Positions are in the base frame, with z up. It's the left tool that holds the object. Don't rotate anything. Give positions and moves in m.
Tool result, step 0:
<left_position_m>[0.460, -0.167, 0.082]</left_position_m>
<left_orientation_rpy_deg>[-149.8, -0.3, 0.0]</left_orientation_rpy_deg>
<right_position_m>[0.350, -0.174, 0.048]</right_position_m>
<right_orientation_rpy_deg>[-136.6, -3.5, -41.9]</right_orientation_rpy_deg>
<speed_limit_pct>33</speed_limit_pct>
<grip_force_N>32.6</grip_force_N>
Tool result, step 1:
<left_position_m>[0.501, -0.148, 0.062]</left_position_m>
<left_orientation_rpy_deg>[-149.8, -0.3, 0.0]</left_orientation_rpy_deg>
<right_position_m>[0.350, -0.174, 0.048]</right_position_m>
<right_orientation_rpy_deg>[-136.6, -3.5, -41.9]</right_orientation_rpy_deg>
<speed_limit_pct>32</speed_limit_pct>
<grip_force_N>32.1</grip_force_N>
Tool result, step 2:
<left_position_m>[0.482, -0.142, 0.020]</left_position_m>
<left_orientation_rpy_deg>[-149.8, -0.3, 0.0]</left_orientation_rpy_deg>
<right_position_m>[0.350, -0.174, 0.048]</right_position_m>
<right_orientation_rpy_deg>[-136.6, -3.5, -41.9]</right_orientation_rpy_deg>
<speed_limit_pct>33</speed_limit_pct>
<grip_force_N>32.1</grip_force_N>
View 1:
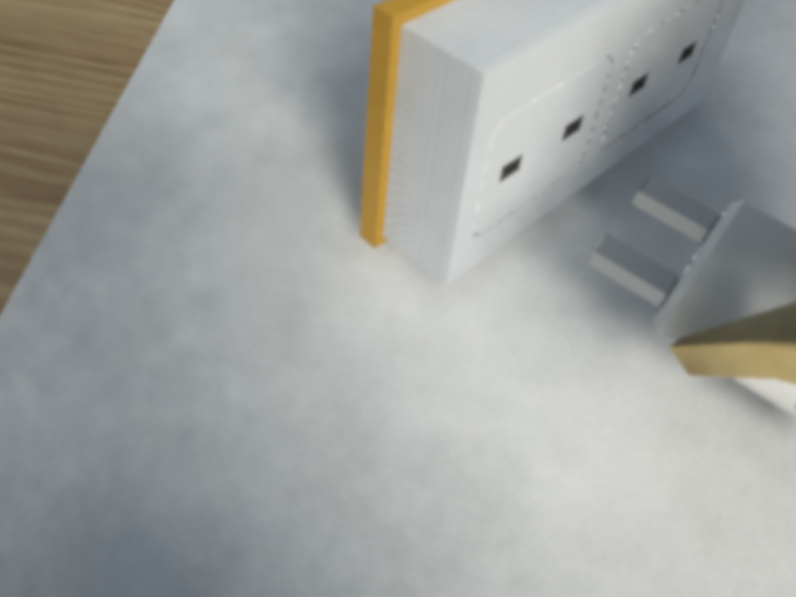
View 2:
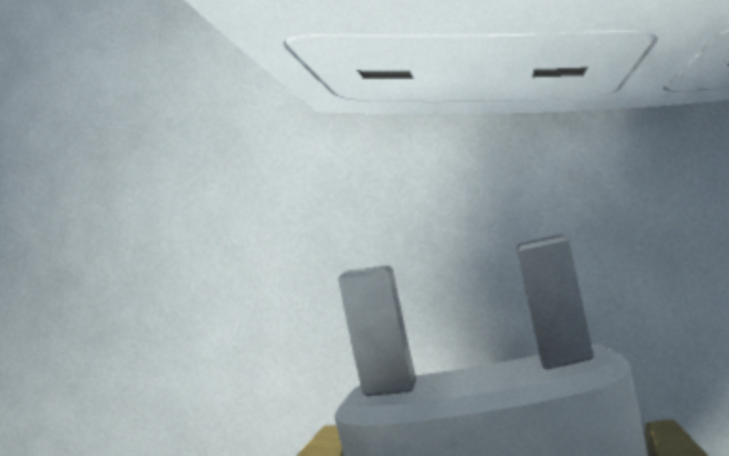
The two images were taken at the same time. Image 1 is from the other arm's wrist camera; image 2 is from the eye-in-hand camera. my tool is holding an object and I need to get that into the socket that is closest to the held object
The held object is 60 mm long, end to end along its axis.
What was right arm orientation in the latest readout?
[-136.6, -3.5, -41.9]
